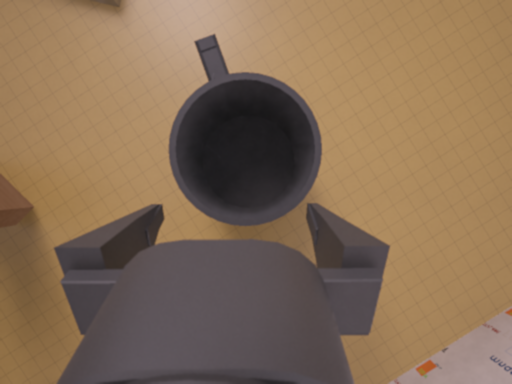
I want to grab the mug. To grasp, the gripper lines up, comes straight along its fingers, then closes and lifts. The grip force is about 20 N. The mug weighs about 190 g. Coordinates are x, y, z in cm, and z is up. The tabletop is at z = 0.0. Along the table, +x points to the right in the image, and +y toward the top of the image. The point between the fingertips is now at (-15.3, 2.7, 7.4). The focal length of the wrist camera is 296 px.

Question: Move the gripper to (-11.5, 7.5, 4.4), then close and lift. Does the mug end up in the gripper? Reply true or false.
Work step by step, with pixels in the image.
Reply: Open fingertips: (240, 129) and (360, 129)
Their height above the table: 4.4 cm
Way in: clear.
The fingers overlap it by 4.1 cm from their tips.
Width at the pads: 0.9 cm
Once gripped, the pads press on it about 20° from head-on.
Weight: about 190 g
Center of mass: (244, 149)
The pads can hold that.
Answer: true
